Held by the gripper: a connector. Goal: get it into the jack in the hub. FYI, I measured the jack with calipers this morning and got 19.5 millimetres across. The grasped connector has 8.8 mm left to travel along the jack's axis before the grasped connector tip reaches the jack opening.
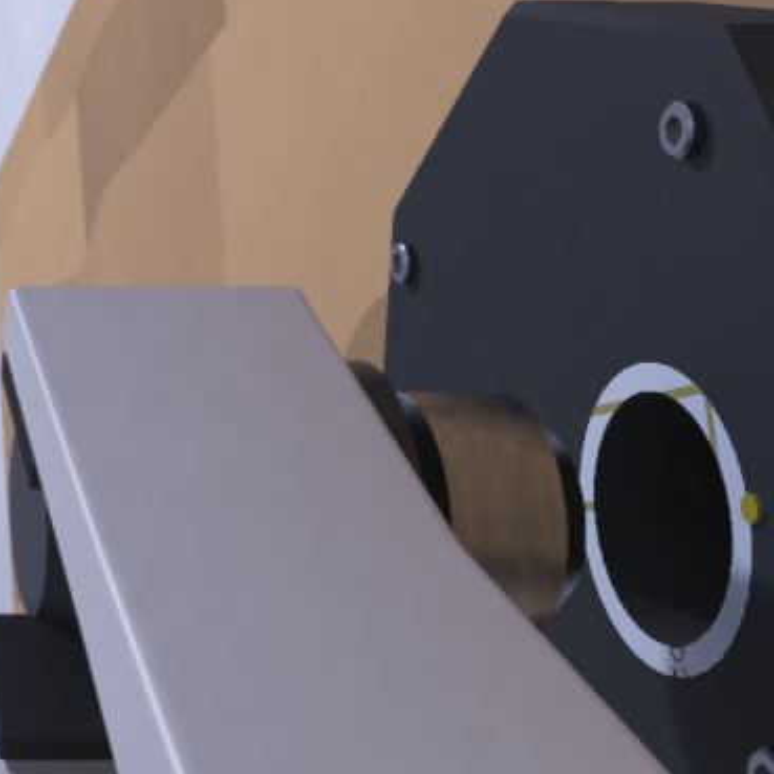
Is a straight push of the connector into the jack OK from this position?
Yes. It's lined up and straight, so slide it straight in.
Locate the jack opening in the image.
[658, 517]
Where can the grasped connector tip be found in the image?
[543, 513]
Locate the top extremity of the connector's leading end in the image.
[535, 428]
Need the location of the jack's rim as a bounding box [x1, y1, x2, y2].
[594, 390, 733, 646]
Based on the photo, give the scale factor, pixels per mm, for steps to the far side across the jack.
7.0
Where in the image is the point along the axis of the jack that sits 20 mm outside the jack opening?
[402, 516]
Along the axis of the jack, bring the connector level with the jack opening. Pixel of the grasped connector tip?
[656, 514]
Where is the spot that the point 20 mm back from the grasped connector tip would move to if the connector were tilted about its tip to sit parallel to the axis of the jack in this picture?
[287, 512]
